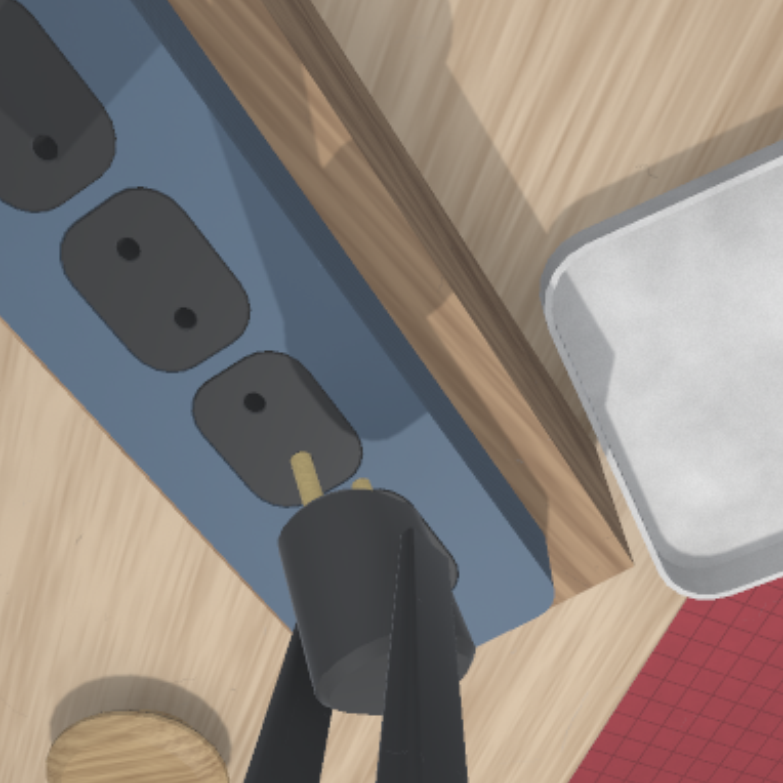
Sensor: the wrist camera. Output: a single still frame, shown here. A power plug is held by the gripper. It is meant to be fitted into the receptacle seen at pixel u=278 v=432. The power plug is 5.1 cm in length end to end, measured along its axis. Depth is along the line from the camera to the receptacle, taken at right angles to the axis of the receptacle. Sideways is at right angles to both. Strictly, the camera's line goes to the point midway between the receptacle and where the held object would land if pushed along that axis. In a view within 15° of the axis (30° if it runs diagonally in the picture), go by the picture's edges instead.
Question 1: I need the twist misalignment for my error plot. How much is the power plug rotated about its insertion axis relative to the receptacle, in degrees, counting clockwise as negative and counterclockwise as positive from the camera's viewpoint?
10°
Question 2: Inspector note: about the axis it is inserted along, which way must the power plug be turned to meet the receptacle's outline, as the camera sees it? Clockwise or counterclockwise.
clockwise
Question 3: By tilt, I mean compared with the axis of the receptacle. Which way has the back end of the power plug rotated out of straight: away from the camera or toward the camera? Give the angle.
Away from the camera, 11°
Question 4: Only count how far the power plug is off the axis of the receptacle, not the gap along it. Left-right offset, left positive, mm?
-14 mm
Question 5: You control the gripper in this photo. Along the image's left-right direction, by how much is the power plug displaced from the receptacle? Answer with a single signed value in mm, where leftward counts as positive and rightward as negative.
-14 mm
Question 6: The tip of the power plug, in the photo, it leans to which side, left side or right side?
left
